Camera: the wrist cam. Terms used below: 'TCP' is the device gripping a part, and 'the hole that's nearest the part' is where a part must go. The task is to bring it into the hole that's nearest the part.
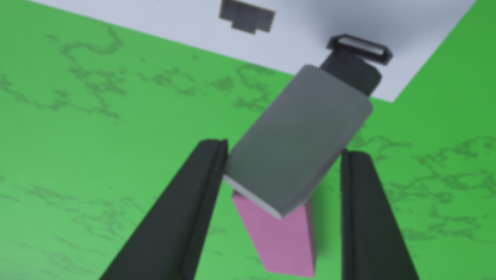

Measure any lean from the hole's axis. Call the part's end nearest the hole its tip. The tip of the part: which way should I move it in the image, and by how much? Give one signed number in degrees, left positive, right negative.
27.0°
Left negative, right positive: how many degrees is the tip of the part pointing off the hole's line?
27.0°
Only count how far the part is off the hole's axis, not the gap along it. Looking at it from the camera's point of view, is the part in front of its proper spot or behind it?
behind
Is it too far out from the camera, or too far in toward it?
Too far out from the camera, 1.3 mm.
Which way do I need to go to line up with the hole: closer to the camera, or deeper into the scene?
Closer to the camera.
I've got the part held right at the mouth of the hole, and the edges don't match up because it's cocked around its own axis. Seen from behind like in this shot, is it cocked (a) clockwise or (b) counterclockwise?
b
